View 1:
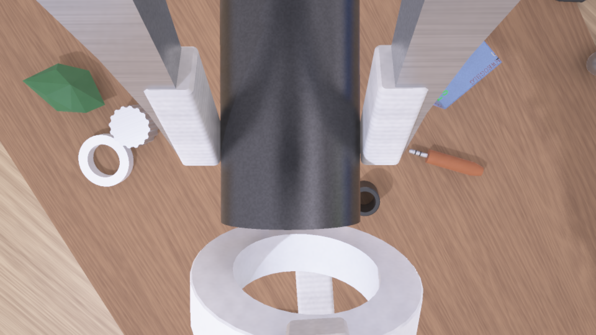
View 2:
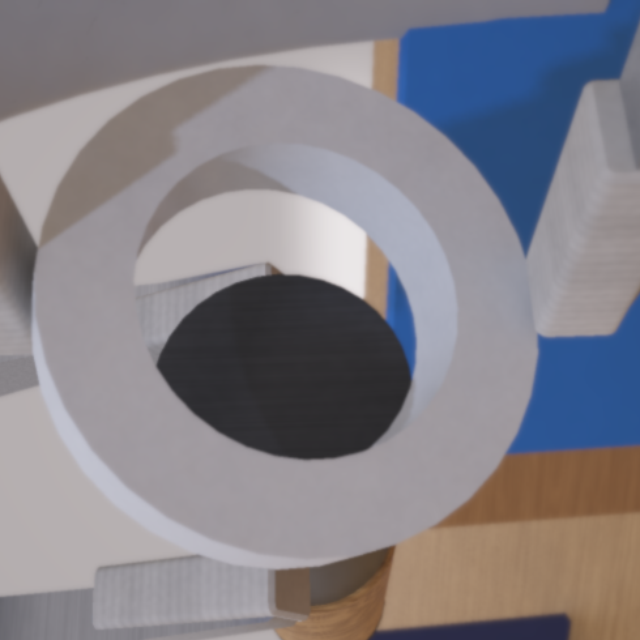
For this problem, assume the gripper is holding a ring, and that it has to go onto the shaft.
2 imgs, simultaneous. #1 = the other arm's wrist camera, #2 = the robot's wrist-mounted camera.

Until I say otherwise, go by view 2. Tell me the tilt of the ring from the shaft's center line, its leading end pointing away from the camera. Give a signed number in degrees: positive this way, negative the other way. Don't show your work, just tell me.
7.9

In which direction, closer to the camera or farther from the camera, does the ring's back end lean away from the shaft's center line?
Closer

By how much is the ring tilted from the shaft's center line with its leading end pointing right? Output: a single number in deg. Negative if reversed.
-17.7

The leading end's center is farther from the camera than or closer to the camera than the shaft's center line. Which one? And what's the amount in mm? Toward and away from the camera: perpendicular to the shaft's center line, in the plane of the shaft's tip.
Farther, 2.7 mm

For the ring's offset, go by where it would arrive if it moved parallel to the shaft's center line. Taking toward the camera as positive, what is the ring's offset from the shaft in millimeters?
-2.7 mm
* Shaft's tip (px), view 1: x=290, y=220
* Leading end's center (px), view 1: x=306, y=268
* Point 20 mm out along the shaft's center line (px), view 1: x=291, y=333
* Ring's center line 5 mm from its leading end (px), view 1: x=304, y=292
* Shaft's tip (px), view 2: x=280, y=392
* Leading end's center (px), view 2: x=274, y=328
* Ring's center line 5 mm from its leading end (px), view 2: x=290, y=309
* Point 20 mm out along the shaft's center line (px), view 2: x=261, y=304
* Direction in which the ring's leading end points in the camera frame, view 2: [-0.26, 0.29, 0.92]
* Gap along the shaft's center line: 8.6 mm
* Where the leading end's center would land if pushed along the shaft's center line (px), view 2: x=281, y=364
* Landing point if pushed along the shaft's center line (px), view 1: x=306, y=220

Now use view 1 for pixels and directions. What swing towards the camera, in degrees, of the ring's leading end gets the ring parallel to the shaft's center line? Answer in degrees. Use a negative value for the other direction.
-18.9
